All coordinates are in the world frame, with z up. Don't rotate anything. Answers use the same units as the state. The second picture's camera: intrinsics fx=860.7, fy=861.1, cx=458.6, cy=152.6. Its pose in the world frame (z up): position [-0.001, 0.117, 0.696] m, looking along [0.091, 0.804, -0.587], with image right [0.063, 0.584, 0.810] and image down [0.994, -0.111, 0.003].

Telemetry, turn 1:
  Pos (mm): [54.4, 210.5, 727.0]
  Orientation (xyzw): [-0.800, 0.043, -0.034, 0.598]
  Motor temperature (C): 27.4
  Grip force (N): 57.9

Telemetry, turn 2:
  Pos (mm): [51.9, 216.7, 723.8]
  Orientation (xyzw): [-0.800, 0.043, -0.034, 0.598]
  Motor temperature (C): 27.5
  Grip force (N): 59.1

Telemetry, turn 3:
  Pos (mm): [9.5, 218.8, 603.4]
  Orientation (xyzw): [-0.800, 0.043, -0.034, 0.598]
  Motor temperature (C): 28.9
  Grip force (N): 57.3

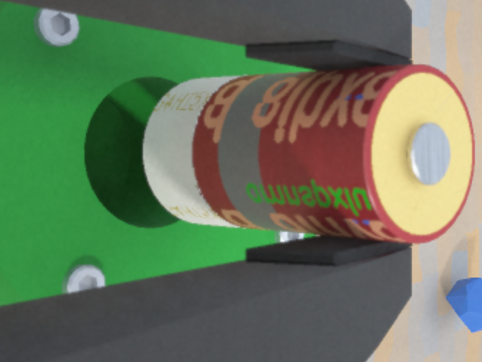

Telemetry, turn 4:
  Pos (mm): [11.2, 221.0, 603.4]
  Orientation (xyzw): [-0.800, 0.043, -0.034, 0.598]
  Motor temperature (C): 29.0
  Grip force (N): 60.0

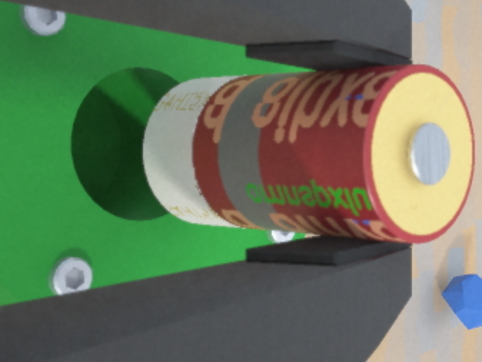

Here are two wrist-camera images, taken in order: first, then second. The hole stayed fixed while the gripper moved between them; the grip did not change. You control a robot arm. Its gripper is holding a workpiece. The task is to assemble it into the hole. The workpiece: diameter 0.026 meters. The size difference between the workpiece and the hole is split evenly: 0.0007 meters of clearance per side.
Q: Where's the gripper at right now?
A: [11.2, 221.0, 603.4]

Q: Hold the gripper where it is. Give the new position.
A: [11.2, 221.0, 603.4]

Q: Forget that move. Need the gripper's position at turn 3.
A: [9.5, 218.8, 603.4]
